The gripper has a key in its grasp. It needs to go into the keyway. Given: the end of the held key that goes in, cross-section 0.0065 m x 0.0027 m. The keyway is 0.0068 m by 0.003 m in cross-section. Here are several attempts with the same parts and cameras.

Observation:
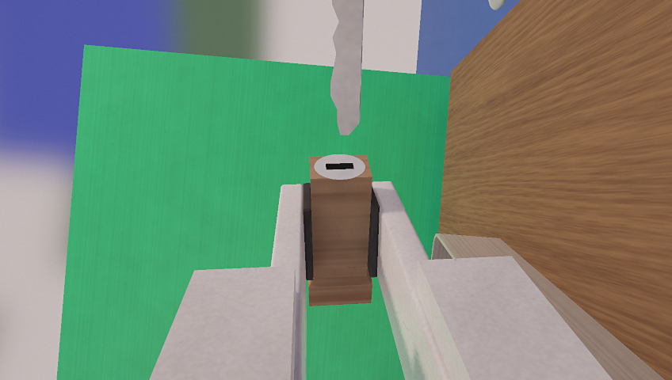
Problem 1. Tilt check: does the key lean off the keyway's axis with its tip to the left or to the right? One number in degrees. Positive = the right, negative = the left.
0

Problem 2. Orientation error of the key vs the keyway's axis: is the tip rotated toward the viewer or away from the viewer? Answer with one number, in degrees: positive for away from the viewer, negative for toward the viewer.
0

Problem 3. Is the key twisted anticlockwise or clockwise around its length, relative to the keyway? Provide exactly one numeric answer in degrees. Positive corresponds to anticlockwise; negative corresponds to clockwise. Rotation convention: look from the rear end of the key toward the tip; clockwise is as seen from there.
-12

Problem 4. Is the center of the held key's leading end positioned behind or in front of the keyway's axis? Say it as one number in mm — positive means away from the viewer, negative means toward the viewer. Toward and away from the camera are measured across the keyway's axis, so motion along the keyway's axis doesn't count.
0.0

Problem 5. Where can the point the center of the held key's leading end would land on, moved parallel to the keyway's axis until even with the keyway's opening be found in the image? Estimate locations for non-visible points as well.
(344, 166)

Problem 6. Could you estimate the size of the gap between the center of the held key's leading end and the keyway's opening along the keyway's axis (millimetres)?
9.1 mm

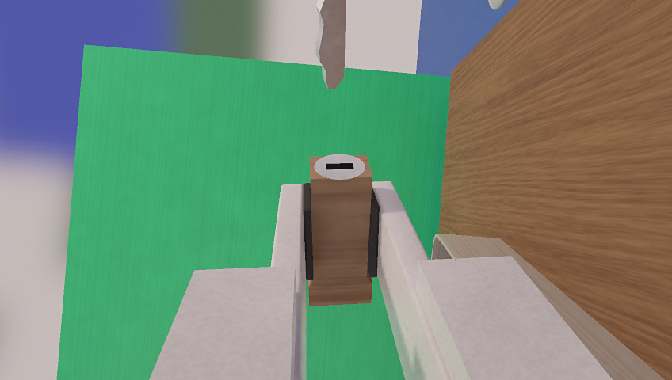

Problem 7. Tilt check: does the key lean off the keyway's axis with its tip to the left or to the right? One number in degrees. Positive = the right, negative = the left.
0

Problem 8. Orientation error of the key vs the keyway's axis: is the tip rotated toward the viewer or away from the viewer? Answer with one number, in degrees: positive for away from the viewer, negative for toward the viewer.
19

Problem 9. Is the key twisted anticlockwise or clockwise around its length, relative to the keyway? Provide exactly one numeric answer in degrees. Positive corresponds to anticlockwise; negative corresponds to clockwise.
17

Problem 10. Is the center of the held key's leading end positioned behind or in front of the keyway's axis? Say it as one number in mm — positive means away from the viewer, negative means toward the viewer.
16.9

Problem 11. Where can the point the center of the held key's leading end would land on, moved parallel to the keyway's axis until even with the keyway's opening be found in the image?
(330, 136)

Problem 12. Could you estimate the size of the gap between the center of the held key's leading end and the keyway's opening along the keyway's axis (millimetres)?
14.2 mm

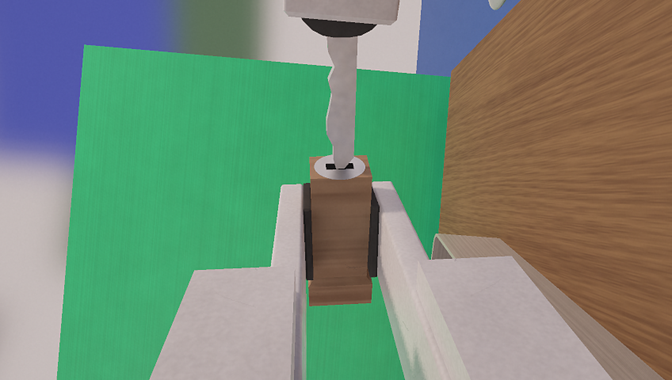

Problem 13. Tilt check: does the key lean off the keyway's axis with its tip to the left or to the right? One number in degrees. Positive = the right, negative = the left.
0

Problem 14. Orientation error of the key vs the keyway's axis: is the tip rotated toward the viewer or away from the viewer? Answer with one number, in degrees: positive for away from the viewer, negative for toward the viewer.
0

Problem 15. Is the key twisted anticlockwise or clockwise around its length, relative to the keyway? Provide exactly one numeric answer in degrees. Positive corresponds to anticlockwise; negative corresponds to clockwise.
0

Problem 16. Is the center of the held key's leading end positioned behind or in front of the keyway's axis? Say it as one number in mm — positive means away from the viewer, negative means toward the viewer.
0.0

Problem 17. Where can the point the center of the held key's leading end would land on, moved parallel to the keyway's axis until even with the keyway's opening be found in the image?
(339, 166)

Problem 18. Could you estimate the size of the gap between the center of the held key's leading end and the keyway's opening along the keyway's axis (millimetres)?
0.2 mm

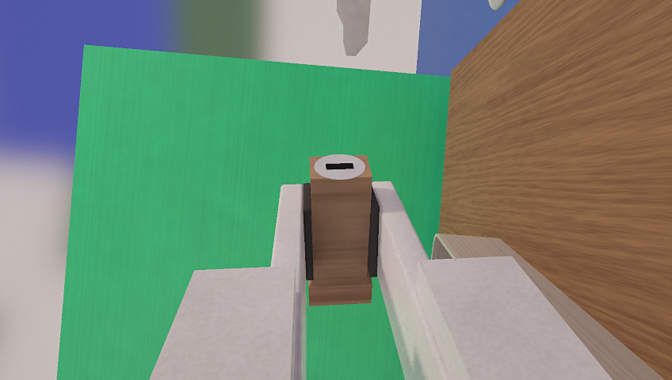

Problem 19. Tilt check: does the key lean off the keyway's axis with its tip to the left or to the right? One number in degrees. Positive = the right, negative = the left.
-1

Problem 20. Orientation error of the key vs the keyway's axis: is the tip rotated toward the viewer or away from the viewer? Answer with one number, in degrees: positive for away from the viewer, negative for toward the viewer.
11

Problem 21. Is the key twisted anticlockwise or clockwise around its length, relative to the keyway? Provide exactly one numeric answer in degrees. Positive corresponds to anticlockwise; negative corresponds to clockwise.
-3

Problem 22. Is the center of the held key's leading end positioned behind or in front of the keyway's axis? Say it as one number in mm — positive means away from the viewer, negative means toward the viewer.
-0.2

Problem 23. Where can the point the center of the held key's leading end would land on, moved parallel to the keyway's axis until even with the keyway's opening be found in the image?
(348, 167)

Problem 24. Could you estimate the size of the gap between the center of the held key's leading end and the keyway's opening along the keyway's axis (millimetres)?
27.5 mm

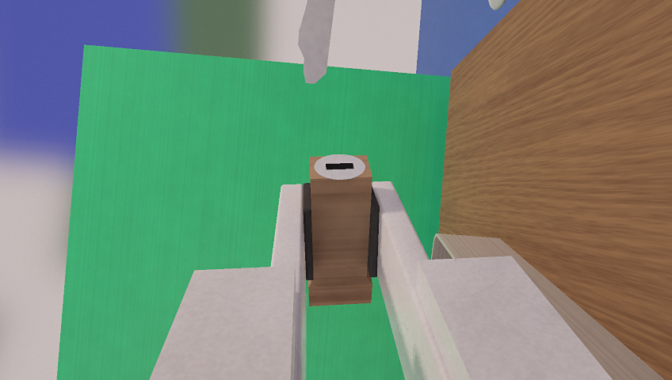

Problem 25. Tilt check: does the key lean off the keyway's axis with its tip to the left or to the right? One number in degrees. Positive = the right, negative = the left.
-6

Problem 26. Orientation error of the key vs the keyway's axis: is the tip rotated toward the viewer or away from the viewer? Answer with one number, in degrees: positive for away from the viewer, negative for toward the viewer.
17

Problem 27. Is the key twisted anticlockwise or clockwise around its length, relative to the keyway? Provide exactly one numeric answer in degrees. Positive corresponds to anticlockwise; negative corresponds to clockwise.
-1

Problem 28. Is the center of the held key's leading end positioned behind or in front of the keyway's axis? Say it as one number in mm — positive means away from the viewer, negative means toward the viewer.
3.1

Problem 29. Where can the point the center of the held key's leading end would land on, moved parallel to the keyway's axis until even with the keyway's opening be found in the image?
(312, 160)

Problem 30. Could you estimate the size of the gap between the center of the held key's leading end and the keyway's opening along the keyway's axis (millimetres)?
20.6 mm

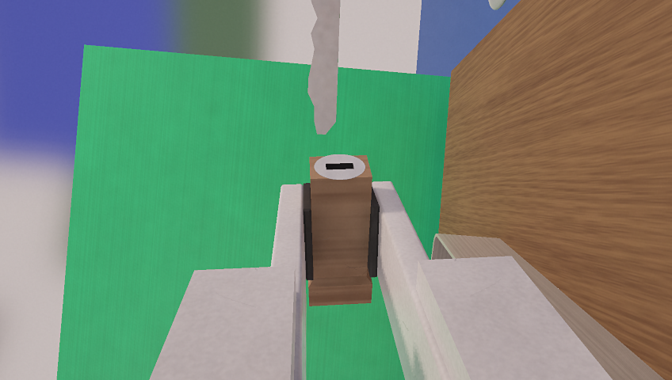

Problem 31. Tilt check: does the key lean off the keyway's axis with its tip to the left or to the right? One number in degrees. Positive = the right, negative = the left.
-2

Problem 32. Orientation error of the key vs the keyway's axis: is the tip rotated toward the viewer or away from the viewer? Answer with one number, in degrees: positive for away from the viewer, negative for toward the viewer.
-15

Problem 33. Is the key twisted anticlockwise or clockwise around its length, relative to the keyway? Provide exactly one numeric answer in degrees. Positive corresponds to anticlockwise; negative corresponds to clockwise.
-5

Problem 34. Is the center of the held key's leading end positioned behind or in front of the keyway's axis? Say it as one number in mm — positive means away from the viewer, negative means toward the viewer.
-0.3

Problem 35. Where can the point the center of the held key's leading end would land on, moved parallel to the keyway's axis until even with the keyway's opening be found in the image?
(322, 167)

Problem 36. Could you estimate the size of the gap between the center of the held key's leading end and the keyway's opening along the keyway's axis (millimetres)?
9.1 mm

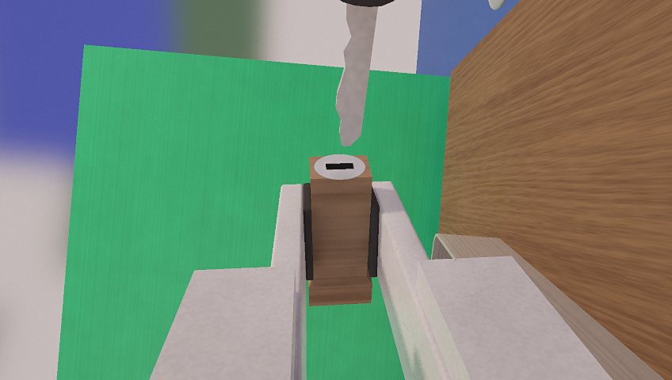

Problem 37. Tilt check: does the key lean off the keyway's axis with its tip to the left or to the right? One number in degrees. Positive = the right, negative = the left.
-5

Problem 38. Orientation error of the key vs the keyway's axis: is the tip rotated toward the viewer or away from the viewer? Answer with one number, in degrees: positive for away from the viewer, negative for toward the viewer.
-2

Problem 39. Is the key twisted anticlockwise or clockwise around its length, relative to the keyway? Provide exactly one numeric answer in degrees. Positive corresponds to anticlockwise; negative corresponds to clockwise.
-3

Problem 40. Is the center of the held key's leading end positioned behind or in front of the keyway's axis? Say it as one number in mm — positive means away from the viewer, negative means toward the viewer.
0.9

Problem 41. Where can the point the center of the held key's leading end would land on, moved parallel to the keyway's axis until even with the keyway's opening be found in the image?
(345, 164)

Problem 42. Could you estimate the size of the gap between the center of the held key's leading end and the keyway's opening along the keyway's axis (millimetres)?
5.8 mm
